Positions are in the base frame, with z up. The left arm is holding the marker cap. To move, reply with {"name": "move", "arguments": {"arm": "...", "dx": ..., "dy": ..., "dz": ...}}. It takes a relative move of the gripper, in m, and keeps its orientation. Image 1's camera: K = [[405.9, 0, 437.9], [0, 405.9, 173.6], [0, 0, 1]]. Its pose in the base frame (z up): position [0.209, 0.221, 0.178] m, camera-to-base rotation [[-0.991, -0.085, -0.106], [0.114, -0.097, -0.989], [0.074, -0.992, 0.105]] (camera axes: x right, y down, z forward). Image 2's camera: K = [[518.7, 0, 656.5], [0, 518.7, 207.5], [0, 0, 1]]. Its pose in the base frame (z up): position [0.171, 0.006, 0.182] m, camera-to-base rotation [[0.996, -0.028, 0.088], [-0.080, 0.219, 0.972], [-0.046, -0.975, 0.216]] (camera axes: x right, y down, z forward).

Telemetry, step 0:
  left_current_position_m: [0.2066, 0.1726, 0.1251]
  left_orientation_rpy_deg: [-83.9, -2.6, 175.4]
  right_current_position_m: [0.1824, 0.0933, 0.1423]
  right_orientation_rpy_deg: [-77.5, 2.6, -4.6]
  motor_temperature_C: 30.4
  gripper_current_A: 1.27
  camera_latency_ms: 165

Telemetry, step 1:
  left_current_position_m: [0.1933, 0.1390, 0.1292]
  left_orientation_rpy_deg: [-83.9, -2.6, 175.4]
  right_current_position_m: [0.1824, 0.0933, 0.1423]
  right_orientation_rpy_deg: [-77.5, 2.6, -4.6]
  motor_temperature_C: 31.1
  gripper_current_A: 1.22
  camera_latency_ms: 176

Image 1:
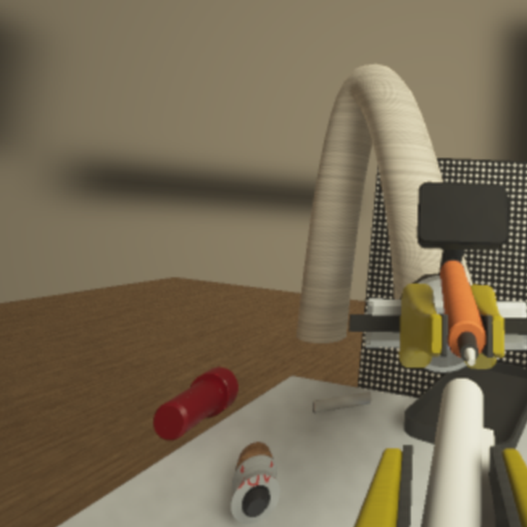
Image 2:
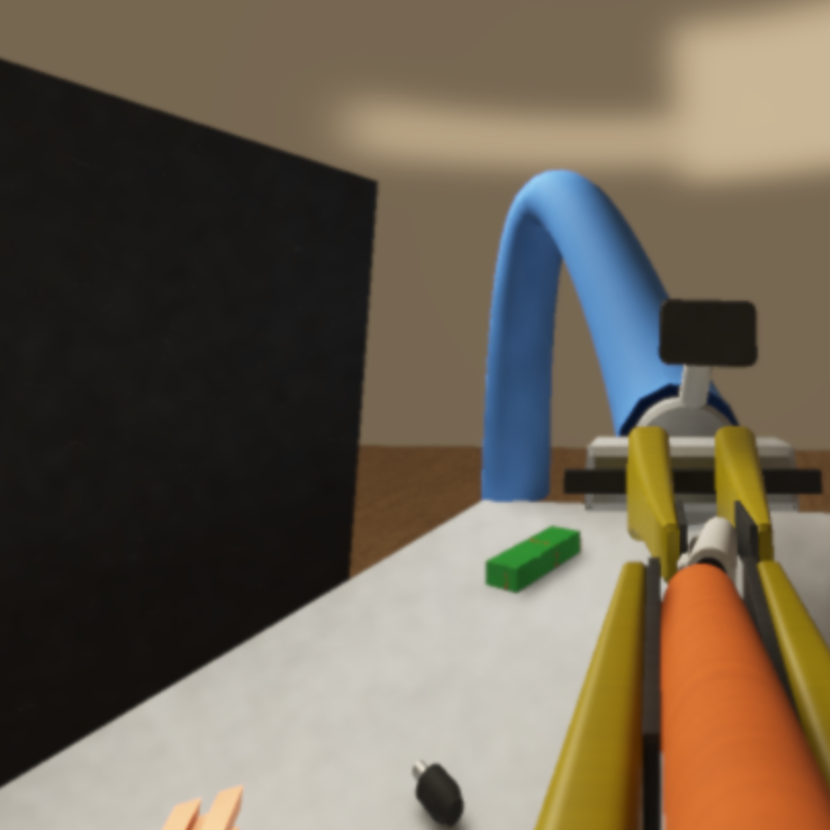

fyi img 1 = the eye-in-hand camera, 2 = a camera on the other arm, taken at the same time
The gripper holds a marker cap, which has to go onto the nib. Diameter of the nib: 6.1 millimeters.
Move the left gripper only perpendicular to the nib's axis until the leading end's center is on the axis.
{"name": "move", "arguments": {"arm": "left", "dx": -0.0034, "dy": 0.0006, "dz": 0.0022}}
